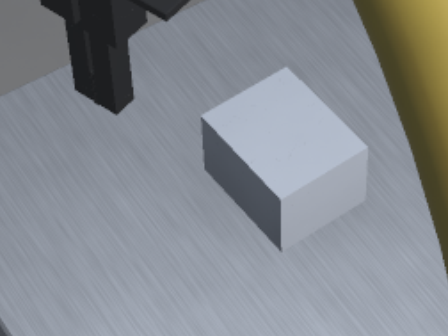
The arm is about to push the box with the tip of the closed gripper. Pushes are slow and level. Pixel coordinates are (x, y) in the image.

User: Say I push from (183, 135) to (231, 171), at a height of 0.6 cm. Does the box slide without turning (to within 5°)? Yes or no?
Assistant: No
